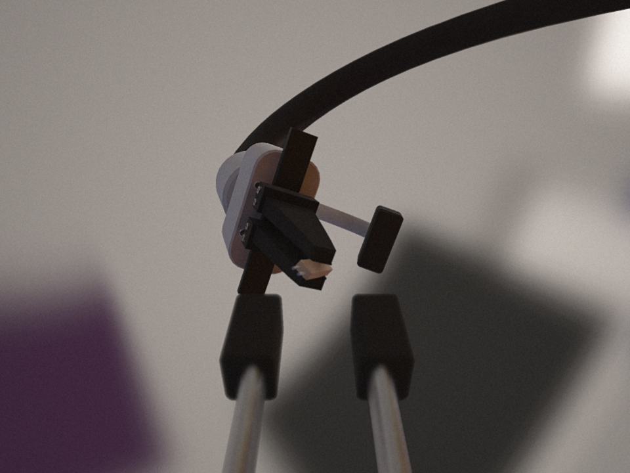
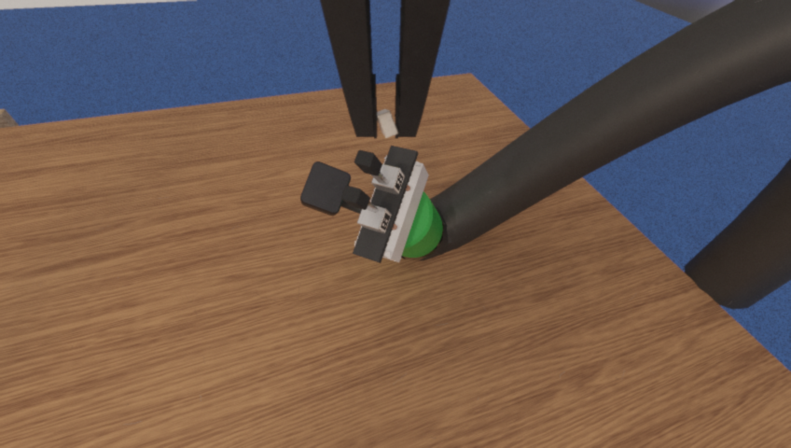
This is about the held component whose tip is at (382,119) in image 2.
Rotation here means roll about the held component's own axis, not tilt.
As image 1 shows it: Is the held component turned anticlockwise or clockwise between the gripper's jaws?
clockwise
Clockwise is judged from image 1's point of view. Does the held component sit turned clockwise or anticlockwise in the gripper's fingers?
clockwise
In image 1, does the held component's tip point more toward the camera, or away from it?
toward
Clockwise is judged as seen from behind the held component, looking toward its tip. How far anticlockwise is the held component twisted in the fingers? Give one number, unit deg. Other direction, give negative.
21
